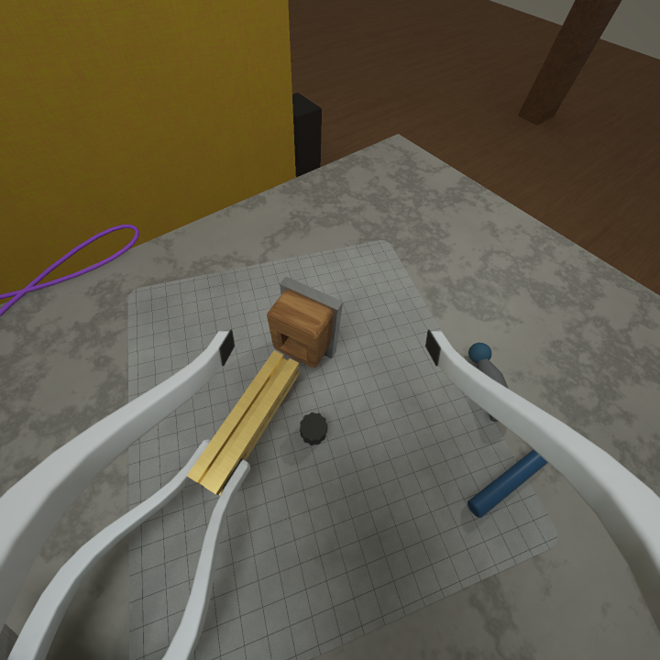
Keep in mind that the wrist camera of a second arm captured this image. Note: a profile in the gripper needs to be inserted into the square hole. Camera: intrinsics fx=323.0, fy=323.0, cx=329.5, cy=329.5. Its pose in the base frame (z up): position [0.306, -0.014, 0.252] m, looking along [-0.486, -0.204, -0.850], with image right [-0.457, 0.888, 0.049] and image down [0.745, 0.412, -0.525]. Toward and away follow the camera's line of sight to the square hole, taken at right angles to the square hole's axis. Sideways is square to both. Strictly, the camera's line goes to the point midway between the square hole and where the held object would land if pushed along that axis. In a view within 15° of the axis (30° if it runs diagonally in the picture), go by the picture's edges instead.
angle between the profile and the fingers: 0°
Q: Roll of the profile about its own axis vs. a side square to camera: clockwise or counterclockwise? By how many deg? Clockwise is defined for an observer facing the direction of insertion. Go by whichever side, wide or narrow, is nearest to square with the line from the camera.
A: 16° counterclockwise
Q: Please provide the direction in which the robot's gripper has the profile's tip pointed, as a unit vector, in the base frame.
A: [-1.00, 0.00, 0.00]
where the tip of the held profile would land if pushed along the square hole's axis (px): (296, 348)
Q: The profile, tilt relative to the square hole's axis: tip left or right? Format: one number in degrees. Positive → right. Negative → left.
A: 0
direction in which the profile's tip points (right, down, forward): [0.46, -0.74, 0.49]
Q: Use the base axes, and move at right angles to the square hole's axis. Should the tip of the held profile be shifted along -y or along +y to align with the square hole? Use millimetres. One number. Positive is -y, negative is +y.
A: +3.1
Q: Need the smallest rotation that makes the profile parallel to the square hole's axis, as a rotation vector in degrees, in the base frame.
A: [0, 0, 0]
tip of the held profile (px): (287, 362)
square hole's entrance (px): (292, 346)
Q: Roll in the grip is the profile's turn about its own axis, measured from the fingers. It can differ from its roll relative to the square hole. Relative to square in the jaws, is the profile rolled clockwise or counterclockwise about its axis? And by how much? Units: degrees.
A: 4° clockwise
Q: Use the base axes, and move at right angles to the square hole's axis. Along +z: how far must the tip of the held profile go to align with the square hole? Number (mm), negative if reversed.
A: -0.2
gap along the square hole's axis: 13.2 mm
